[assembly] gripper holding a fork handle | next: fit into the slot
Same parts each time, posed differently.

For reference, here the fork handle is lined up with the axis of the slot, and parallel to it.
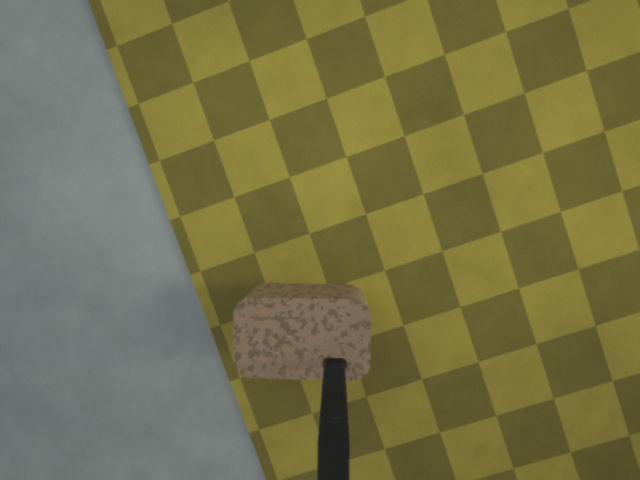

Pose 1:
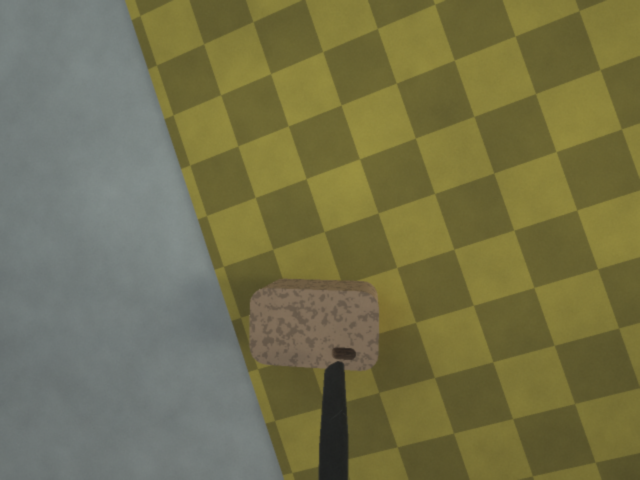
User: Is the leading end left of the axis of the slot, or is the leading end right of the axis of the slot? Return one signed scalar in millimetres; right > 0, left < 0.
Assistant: -3.2
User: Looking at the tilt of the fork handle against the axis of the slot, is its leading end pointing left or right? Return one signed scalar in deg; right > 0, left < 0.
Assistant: -6
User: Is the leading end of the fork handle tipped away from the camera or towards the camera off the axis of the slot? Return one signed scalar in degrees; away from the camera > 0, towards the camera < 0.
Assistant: -1

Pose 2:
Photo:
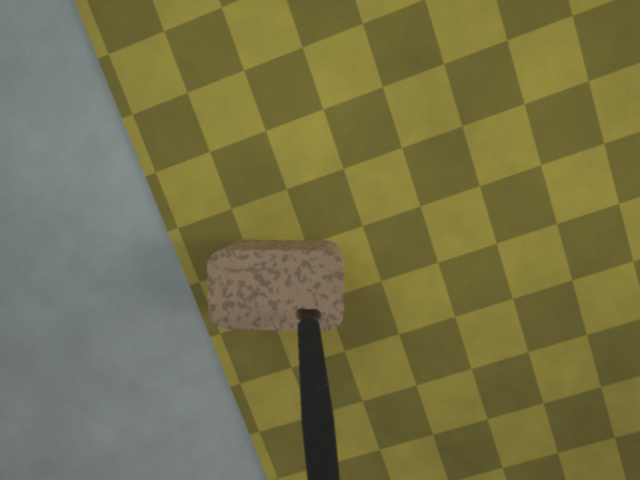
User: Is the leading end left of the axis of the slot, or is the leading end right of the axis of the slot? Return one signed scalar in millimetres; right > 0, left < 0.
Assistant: 0.5
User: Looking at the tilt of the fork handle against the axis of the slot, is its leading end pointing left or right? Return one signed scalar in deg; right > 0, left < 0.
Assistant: -10
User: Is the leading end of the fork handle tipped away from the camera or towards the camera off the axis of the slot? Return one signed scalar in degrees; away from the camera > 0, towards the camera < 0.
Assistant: -9

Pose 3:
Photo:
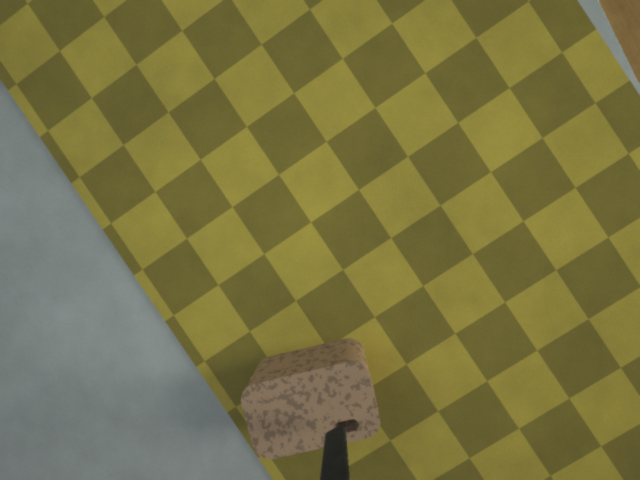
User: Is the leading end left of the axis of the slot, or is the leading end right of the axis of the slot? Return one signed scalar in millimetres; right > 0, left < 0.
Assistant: -5.5
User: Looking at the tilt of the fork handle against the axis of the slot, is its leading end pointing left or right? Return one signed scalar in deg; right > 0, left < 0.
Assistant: 0
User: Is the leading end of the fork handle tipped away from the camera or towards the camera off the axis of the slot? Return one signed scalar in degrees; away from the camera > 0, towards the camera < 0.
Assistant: 17

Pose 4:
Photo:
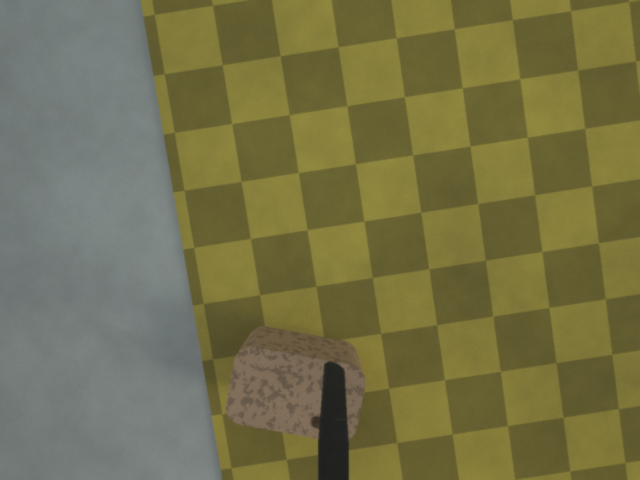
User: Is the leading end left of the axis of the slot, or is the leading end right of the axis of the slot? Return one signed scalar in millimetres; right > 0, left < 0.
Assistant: 7.6
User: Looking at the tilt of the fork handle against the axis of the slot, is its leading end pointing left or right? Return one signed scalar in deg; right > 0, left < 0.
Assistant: 3
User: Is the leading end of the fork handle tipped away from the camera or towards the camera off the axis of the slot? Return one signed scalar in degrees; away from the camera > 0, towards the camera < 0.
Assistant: -2

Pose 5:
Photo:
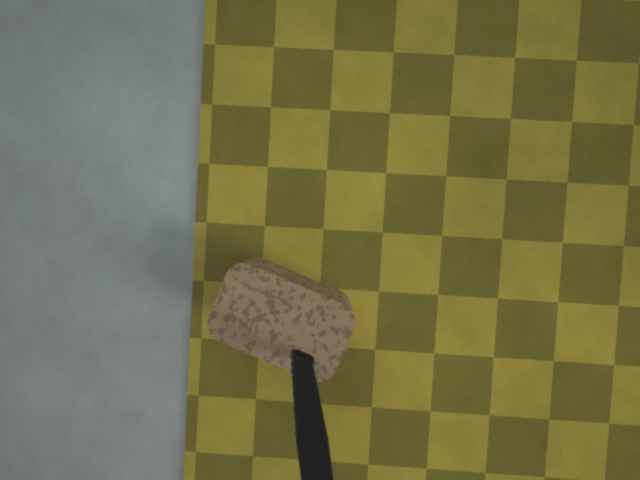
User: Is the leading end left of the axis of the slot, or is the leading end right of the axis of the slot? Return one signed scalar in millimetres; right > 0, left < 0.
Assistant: -0.1
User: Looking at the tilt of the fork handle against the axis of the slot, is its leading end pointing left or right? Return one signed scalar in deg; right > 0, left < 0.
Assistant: -9
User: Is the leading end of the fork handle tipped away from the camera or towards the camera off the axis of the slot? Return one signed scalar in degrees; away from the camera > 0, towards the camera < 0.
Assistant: -3

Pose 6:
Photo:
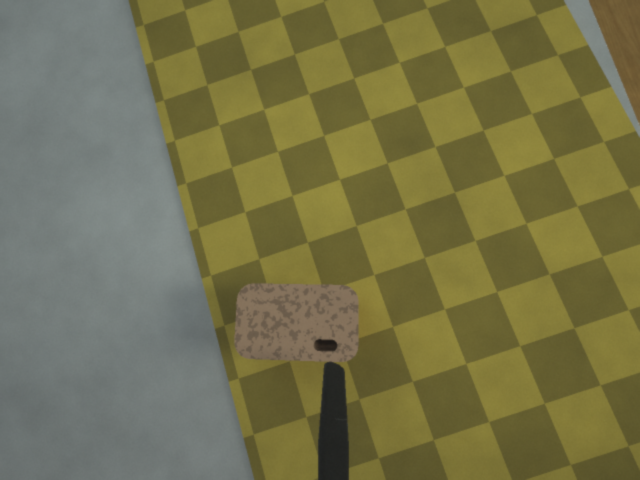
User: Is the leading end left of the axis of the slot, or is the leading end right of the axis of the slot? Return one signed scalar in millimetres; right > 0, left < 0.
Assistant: 5.3
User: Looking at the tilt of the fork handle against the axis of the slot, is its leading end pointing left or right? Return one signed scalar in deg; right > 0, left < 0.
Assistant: -2
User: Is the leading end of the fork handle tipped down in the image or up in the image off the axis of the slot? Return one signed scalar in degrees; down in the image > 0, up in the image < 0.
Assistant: -14

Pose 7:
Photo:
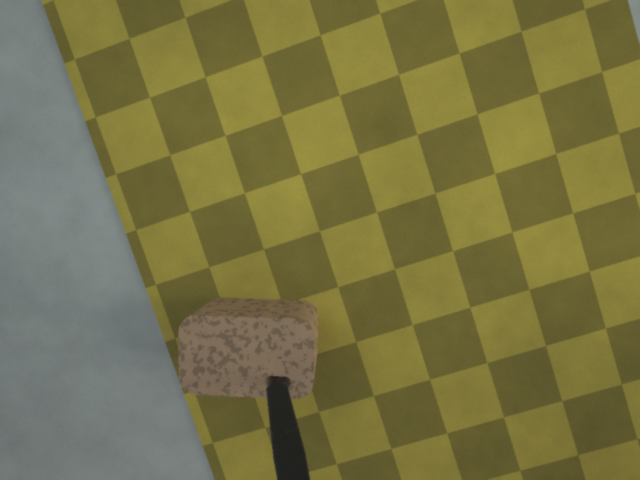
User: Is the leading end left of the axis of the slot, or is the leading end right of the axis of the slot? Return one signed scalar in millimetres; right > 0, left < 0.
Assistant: -0.2
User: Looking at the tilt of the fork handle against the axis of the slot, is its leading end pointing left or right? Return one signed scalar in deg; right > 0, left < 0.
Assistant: -11
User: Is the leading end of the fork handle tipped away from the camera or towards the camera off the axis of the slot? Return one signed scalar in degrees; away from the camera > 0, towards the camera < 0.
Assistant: 10
